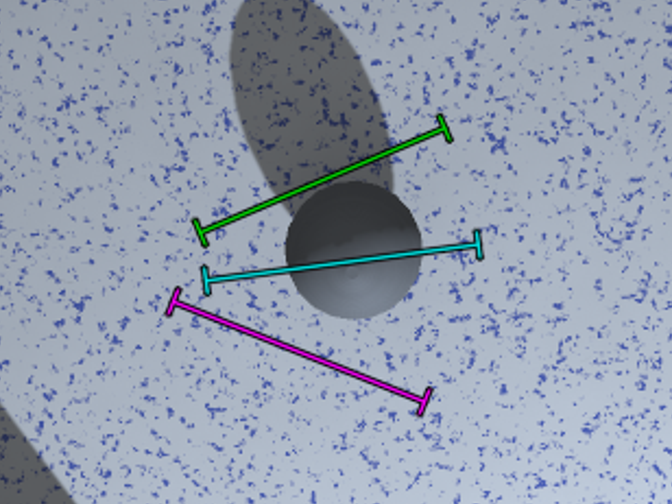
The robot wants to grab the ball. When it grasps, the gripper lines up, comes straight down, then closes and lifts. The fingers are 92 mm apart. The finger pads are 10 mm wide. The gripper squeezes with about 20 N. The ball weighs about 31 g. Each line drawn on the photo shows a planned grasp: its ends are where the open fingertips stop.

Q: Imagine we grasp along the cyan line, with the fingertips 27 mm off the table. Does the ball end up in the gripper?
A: Yes
